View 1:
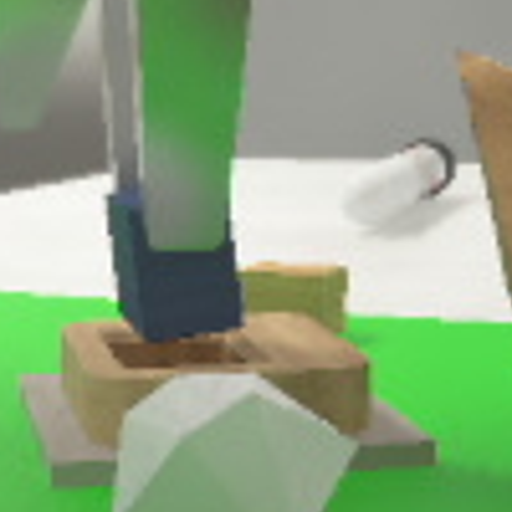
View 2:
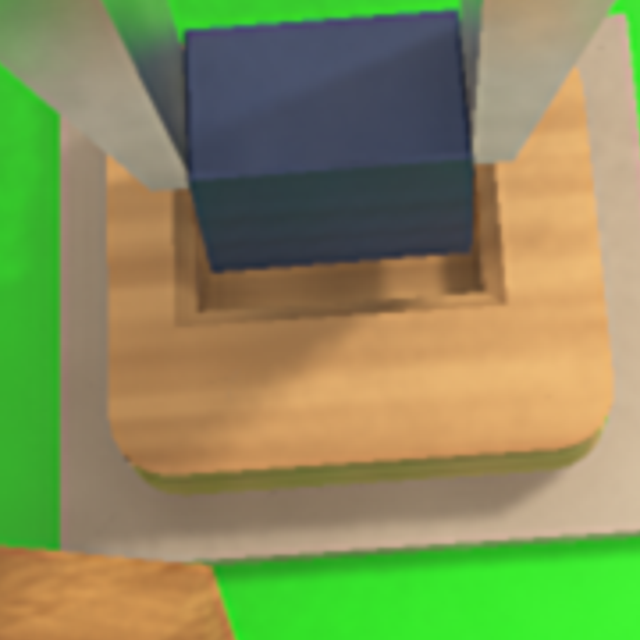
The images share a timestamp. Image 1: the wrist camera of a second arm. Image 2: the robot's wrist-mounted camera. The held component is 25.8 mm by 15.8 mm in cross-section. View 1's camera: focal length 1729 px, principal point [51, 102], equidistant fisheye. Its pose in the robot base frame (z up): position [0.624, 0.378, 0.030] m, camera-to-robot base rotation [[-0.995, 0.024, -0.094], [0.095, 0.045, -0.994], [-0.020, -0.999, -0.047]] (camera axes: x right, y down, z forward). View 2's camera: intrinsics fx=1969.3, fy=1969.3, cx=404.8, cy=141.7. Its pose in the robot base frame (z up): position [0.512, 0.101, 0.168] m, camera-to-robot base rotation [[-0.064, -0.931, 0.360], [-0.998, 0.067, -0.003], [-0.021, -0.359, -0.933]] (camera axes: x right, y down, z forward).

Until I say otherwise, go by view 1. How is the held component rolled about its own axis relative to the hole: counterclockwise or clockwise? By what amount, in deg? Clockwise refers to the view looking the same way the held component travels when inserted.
1° counterclockwise
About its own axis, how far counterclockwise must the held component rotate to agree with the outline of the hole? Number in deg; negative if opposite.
-1
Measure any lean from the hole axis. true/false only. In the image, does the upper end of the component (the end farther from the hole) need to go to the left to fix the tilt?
false
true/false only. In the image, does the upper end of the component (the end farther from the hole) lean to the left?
true
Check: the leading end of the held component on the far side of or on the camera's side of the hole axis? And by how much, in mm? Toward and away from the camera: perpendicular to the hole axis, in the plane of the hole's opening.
0 mm
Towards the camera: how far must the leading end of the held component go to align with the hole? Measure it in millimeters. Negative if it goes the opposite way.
0
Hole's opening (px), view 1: [180, 346]
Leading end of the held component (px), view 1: [180, 323]
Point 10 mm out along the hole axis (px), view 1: [180, 284]
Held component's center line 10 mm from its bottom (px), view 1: [172, 262]
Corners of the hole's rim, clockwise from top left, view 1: [108, 332], [222, 327], [259, 360], [133, 366]
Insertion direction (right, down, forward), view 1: [0.02, 1.00, 0.05]
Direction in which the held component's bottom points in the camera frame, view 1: [0.13, 0.99, 0.05]
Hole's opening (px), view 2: [335, 206]
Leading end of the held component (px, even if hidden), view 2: [337, 194]
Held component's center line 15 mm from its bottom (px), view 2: [329, 123]
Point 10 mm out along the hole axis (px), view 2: [329, 172]
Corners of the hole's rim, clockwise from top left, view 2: [189, 127], [471, 108], [485, 287], [194, 306]
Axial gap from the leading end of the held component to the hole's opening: 4 mm
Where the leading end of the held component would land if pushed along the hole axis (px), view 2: [339, 205]
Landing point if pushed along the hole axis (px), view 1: [180, 345]
